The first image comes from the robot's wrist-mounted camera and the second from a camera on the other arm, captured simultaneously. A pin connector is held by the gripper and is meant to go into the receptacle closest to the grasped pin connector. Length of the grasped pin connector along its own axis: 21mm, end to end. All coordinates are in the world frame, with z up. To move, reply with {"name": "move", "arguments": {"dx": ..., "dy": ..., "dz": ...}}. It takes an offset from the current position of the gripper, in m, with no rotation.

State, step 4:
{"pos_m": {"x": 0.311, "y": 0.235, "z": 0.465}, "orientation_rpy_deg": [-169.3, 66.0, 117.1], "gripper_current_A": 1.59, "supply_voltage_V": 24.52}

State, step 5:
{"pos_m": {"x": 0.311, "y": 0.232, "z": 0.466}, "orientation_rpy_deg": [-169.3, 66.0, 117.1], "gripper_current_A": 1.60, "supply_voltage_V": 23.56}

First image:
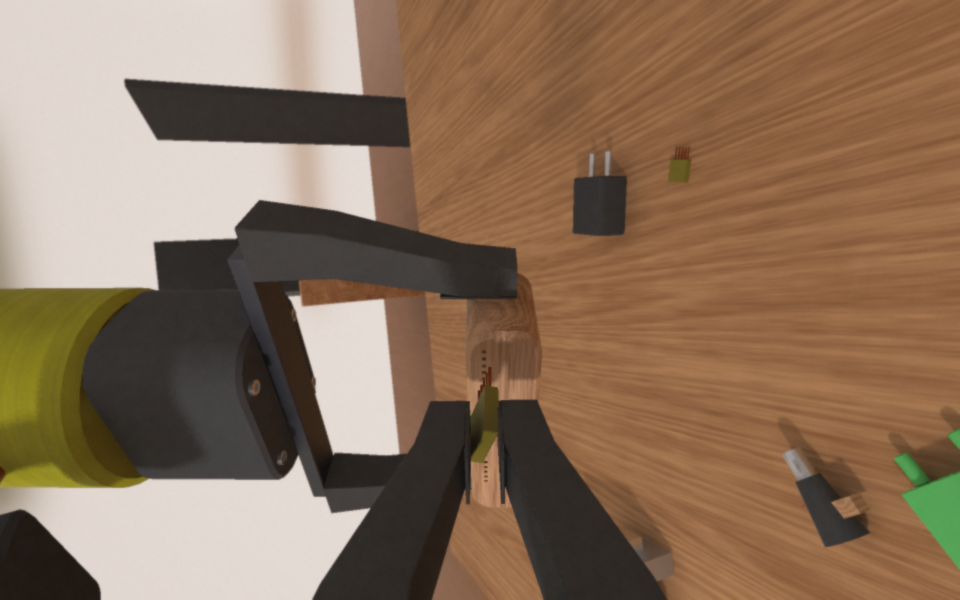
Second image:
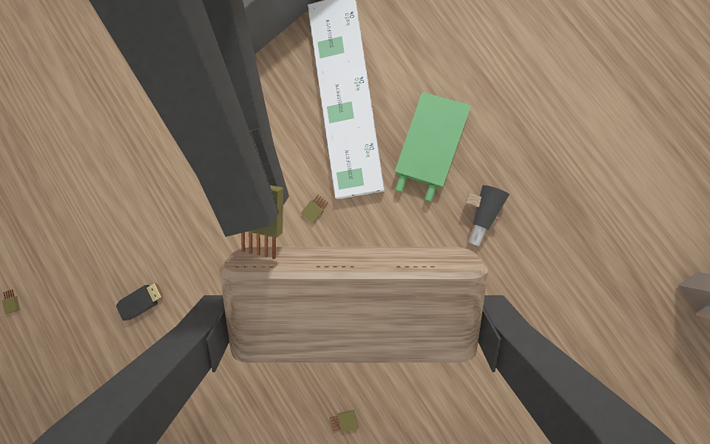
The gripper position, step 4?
{"x": 0.311, "y": 0.235, "z": 0.465}
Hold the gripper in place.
{"name": "move", "arguments": {"dx": 0.000, "dy": 0.000, "dz": 0.000}}
